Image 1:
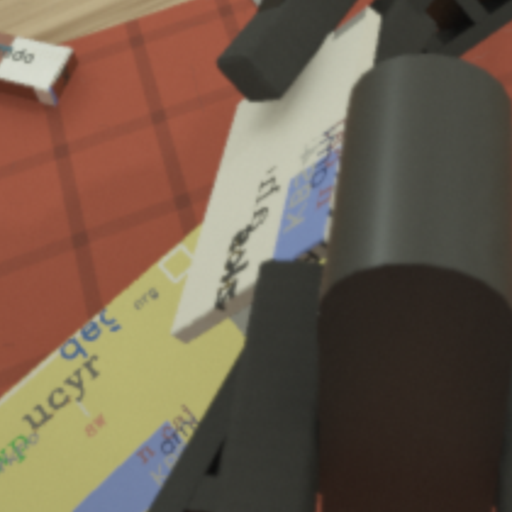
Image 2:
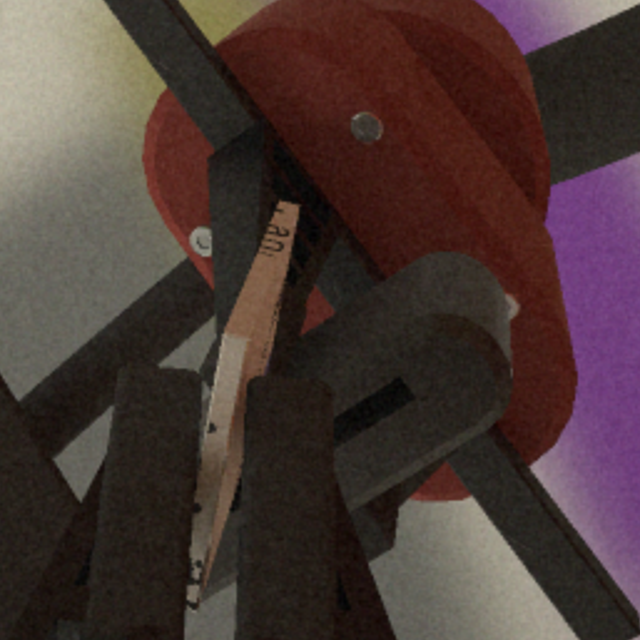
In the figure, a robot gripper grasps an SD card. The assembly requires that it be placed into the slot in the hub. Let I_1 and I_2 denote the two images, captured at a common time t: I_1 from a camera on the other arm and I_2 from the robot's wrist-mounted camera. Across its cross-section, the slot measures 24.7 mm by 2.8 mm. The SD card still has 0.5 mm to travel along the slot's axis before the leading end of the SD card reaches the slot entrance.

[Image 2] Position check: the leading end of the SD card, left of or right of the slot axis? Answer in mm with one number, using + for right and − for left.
-9.0
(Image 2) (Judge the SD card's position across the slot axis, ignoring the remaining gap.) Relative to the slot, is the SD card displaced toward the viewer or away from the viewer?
Toward the viewer
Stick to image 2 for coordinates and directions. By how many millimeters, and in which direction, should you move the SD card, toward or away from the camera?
12.6 mm away from the camera
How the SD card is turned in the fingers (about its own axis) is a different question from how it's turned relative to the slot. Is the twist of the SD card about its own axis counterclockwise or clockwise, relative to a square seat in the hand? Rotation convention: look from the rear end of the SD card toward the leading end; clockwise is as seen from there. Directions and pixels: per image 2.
clockwise
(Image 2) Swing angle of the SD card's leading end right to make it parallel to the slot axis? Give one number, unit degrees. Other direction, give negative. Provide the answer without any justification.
+2
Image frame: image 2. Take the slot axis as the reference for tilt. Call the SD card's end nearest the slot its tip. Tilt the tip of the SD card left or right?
Right
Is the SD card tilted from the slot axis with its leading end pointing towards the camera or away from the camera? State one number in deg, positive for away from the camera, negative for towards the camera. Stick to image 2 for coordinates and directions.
-1
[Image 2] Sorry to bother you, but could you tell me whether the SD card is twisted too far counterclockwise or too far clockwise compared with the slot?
Counterclockwise
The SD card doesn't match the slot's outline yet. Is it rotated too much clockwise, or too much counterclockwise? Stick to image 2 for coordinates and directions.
It's rotated too much counterclockwise.
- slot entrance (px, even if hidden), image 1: [402, 277]
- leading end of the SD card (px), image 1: [251, 295]
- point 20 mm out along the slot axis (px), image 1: [414, 116]
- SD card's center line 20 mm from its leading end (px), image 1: [289, 137]
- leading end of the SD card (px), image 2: [269, 309]
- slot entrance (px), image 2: [314, 446]
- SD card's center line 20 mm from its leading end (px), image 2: [236, 401]
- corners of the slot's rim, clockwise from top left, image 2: [216, 492], [399, 376], [416, 398], [232, 513]
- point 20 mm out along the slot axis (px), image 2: [284, 556]
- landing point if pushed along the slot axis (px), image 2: [270, 307]
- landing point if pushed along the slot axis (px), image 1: [250, 299]
